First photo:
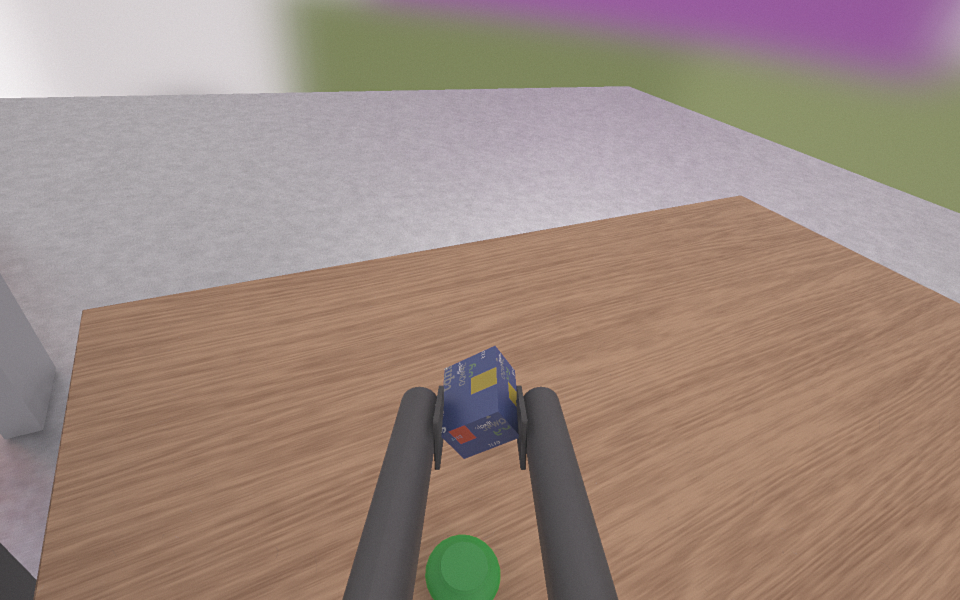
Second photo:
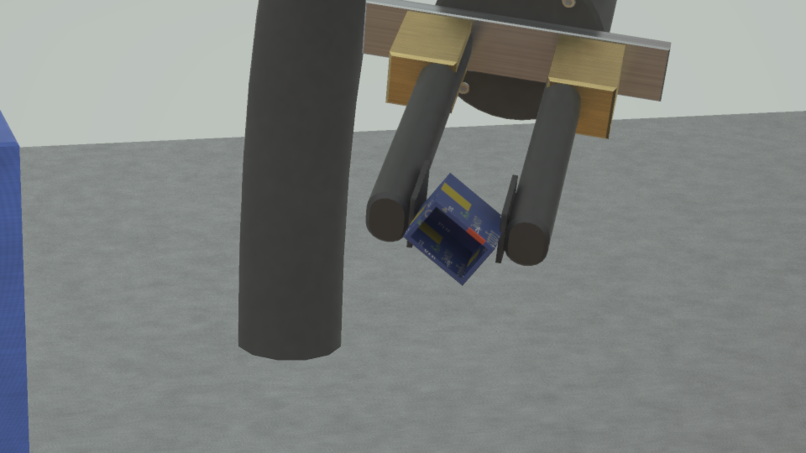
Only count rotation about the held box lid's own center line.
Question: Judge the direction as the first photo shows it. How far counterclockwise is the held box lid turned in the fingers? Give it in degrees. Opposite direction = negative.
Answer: 31

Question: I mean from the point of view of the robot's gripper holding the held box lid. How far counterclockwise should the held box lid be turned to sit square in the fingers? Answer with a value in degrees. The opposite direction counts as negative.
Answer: -31
